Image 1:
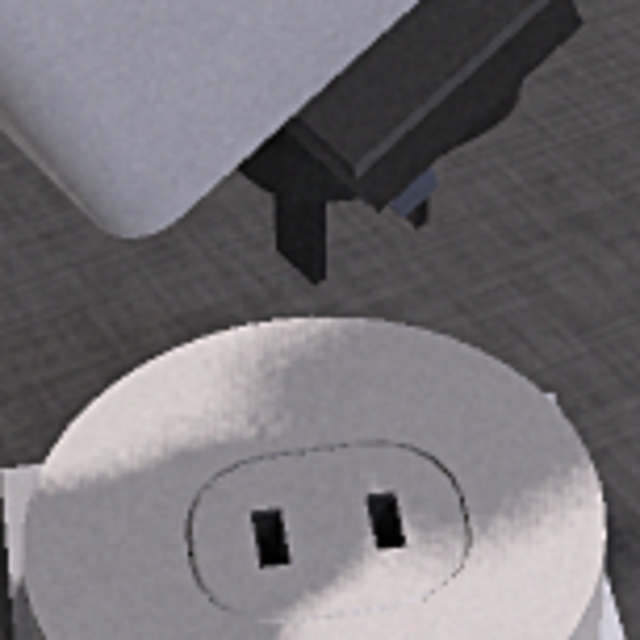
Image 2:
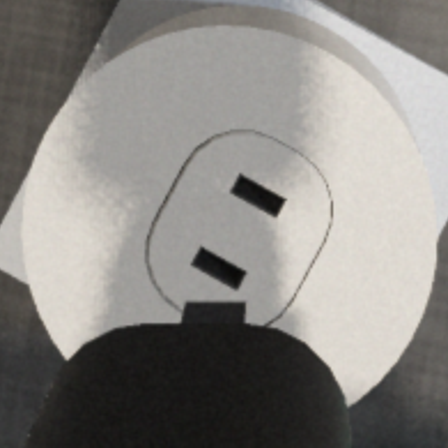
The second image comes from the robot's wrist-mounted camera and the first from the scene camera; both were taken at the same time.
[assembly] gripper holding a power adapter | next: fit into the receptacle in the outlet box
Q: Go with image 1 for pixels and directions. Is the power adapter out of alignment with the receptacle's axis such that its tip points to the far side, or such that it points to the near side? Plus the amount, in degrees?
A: Far side, 2 degrees
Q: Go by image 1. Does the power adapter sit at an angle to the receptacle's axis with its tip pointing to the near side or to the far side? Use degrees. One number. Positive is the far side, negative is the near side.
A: +2
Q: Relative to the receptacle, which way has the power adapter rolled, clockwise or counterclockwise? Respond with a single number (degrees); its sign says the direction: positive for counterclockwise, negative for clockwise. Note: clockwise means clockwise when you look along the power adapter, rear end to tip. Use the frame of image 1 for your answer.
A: +28
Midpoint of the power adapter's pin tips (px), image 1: [352, 238]
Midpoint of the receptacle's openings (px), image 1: [328, 529]
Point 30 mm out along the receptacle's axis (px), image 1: [319, 336]
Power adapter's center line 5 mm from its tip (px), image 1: [352, 202]
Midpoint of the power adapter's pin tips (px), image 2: [216, 368]
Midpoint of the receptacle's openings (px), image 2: [238, 232]
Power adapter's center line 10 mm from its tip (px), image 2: [207, 427]
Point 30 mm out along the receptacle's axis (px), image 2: [212, 331]
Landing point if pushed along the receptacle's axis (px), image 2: [252, 212]
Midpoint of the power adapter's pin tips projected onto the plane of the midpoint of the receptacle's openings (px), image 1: [363, 526]
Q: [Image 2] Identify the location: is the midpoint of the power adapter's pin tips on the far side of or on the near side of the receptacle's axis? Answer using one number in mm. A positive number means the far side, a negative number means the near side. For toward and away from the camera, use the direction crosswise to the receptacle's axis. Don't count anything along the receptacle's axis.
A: -3.5
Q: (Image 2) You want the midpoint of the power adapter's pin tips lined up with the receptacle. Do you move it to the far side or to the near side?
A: Far side
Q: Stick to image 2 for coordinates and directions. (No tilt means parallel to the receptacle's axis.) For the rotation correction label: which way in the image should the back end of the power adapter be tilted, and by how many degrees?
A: Left, 3°
